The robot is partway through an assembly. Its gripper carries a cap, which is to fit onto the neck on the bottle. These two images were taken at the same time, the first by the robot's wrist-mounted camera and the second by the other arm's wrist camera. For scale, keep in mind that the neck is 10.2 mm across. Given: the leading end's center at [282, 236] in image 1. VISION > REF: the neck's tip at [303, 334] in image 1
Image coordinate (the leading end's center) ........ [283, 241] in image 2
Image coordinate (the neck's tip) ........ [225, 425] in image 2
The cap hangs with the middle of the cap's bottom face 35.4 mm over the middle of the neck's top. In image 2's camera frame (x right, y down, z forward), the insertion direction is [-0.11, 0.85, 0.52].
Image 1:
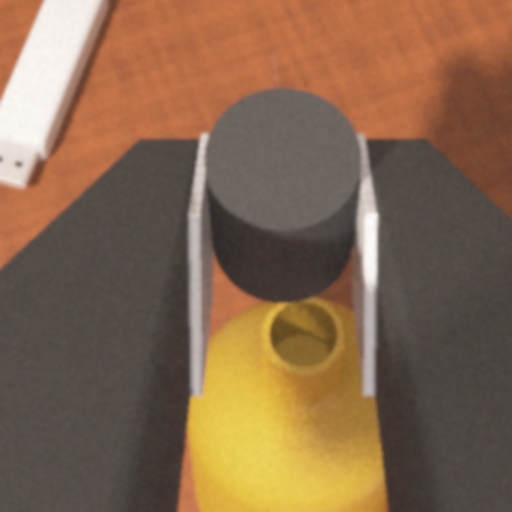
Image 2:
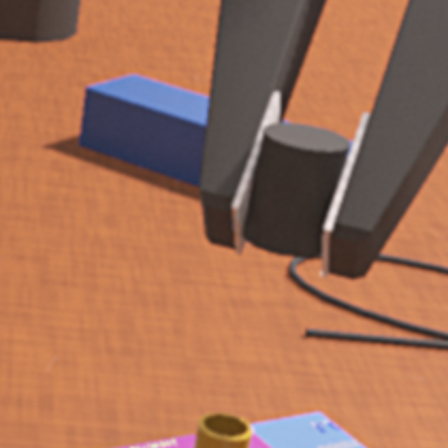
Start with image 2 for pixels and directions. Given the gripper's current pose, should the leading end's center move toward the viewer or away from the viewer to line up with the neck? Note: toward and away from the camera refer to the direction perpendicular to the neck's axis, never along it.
Toward
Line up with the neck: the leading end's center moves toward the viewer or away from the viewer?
Toward
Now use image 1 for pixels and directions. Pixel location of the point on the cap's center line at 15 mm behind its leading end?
[282, 172]
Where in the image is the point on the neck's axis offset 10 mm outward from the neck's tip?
[305, 303]
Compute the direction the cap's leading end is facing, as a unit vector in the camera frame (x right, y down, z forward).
[0.00, 0.53, 0.85]
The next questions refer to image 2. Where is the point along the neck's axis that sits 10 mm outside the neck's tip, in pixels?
[235, 376]
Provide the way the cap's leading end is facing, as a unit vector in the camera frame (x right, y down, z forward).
[-0.12, 0.85, 0.51]
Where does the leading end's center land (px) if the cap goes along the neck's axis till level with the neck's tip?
[245, 422]
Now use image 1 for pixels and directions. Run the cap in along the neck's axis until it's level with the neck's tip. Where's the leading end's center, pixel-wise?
[278, 357]
